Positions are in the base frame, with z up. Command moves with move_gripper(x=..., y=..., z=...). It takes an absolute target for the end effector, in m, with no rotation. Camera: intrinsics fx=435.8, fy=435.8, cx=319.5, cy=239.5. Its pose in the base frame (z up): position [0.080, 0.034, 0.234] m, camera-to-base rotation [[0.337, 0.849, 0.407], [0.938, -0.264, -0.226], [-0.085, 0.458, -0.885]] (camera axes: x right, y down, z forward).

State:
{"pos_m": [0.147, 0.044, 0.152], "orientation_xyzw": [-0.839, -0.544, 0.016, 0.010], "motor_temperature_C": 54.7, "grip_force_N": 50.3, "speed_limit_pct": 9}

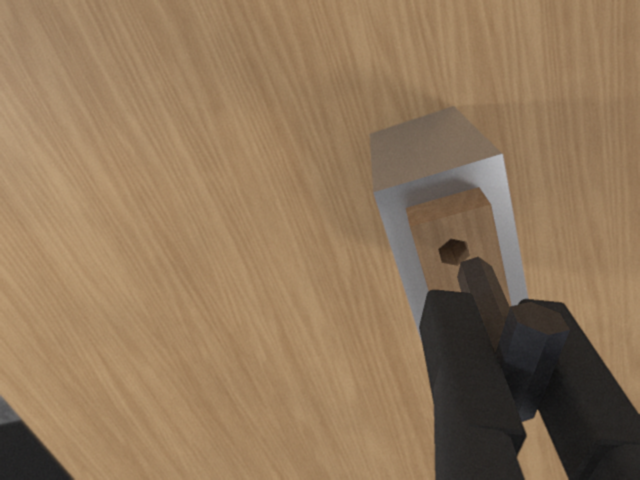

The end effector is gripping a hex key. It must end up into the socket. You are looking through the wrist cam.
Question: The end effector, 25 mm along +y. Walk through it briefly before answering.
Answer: Now at [0.147, 0.044, 0.152]
Move by [0.000, 0.025, 0.000]
x: 0.147 + 0.000 = 0.147
y: 0.044 + 0.025 = 0.069
z: 0.152 + 0.000 = 0.152
Answer: move_gripper(x=0.147, y=0.069, z=0.152)
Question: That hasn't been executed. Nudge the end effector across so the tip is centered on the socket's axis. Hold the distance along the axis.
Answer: move_gripper(x=0.148, y=0.041, z=0.152)
